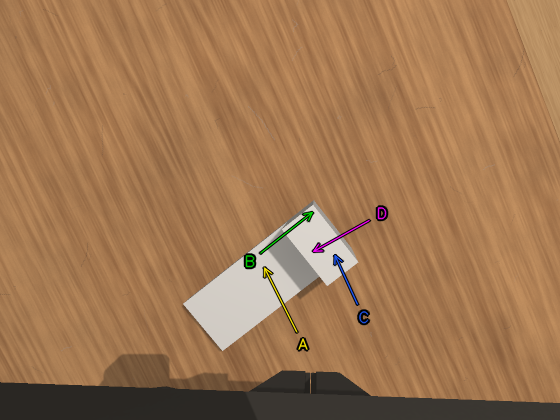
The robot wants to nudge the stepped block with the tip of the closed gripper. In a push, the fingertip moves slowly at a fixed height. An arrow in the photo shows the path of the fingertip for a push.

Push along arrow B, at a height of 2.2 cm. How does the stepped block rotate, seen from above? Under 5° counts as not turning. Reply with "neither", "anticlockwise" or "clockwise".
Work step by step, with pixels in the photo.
The push goes from [260, 253] to [312, 212].
In the photo, it goes mostly right.
The center of mass is at [287, 262].
The push's line passes above the center of mass.
Pushing right, above the center of mass, turns it clockwise.
Answer: clockwise
